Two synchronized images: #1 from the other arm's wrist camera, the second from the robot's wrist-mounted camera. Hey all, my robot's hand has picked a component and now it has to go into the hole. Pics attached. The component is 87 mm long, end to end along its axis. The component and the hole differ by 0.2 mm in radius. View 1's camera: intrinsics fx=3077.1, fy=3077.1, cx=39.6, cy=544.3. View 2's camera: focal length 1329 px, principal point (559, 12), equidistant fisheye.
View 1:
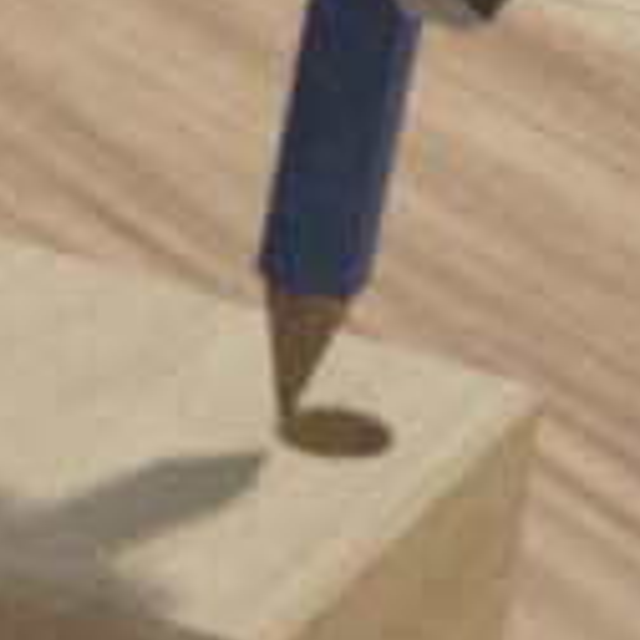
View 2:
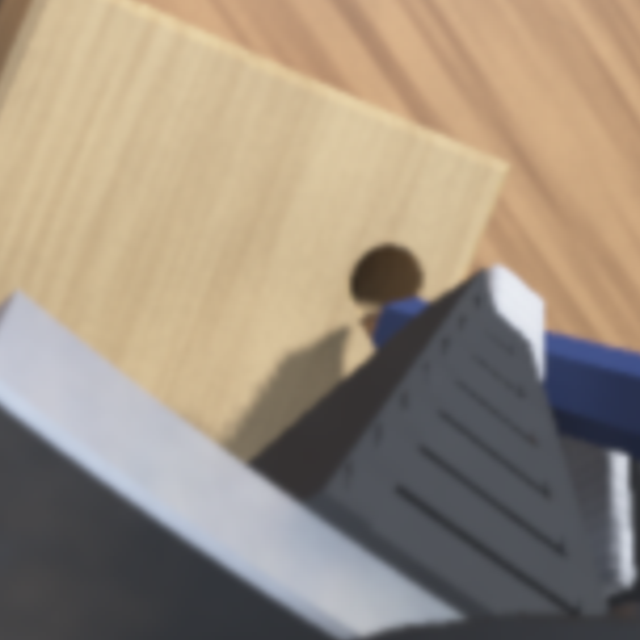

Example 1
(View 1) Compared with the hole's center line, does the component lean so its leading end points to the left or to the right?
left
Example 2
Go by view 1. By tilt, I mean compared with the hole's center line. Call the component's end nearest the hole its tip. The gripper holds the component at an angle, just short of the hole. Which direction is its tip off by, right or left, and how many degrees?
Left, 4 degrees
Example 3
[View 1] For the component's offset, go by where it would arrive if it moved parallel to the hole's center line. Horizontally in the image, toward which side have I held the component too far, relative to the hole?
The left.
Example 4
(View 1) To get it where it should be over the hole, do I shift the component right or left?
right
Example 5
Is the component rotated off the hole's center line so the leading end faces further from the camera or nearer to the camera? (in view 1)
nearer
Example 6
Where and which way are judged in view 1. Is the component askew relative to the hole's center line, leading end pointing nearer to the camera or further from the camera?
nearer
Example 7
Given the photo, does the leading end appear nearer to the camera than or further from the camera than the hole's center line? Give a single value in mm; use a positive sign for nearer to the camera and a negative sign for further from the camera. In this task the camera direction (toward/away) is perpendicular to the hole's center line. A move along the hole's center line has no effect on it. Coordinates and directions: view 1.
4
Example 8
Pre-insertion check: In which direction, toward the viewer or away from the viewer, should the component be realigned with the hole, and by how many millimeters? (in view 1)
Away from the viewer, 4 mm
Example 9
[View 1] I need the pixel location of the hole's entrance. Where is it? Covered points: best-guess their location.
(332, 431)
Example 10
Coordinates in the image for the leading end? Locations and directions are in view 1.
(283, 417)
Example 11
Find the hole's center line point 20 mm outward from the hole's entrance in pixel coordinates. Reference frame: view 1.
(365, 174)
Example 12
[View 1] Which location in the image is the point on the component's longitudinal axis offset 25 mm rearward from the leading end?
(351, 79)
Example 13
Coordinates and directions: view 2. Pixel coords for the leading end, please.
(362, 320)
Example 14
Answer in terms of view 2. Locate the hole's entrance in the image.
(386, 283)
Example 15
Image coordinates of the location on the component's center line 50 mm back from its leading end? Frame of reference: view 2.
(633, 404)
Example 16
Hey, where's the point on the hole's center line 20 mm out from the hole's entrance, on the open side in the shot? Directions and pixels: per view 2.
(460, 326)
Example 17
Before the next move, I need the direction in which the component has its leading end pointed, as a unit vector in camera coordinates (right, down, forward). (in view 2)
[-0.54, 0.07, 0.84]
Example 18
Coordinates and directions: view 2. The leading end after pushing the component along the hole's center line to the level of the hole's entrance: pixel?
(355, 315)
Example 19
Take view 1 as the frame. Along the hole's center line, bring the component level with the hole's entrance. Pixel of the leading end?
(280, 446)
